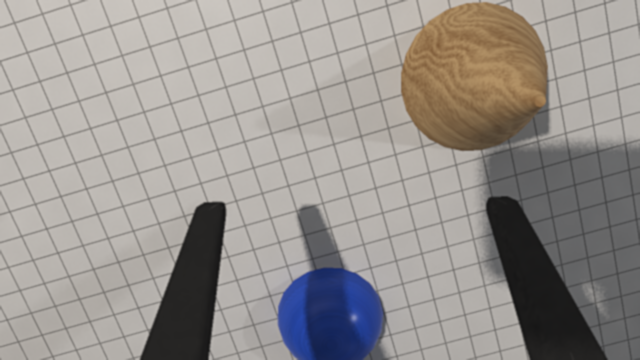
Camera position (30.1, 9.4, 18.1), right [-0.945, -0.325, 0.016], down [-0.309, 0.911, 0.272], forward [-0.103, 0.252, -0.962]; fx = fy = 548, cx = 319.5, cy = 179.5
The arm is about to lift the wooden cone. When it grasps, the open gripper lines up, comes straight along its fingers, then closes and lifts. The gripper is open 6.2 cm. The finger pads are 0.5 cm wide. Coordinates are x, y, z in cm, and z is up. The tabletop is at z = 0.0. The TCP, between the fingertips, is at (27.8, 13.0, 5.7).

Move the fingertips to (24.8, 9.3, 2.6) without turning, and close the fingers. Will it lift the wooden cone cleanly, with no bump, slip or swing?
Yes.

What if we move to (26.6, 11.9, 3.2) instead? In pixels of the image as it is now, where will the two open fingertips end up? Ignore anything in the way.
(291, 156) and (512, 152)

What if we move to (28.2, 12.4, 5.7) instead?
(216, 179) and (480, 174)

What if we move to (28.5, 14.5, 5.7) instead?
(179, 255) and (433, 250)

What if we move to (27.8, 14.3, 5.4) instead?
(212, 251) and (461, 246)

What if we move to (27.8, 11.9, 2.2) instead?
(254, 136) and (463, 132)

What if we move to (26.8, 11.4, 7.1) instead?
(281, 172) and (577, 166)
